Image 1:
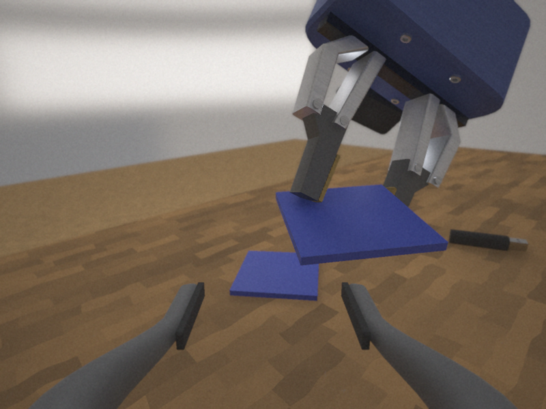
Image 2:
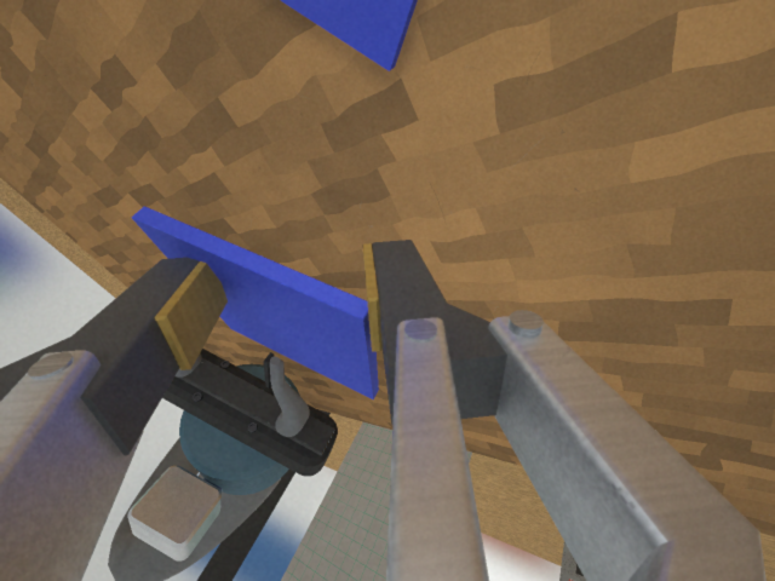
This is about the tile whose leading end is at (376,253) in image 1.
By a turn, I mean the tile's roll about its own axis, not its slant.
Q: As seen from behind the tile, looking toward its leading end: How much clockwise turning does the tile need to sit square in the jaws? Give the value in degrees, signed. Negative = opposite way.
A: -32

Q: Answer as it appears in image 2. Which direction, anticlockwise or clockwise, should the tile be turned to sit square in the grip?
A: anticlockwise
